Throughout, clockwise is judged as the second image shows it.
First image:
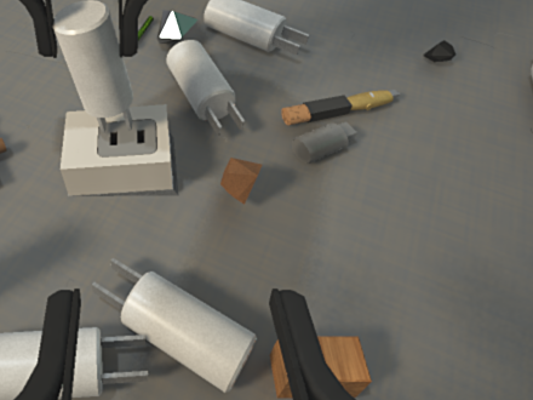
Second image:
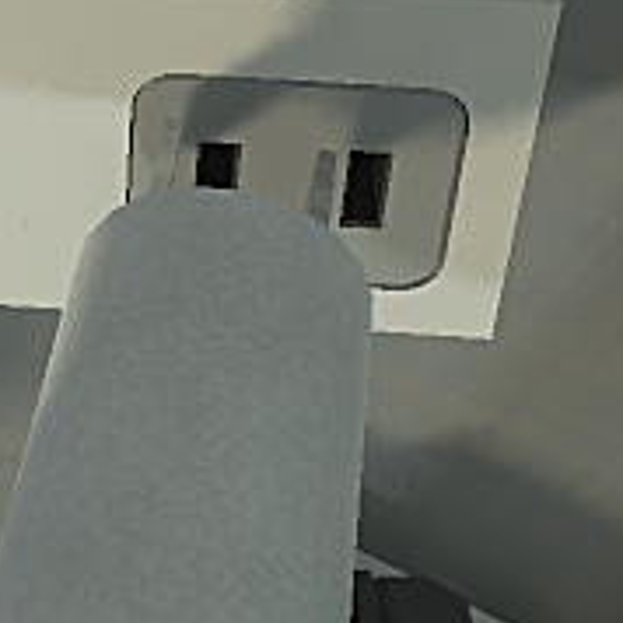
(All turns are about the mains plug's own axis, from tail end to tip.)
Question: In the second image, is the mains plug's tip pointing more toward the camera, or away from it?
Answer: Away
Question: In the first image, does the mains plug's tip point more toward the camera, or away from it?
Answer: Away
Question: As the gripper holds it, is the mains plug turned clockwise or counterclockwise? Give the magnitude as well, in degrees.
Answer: 5° clockwise
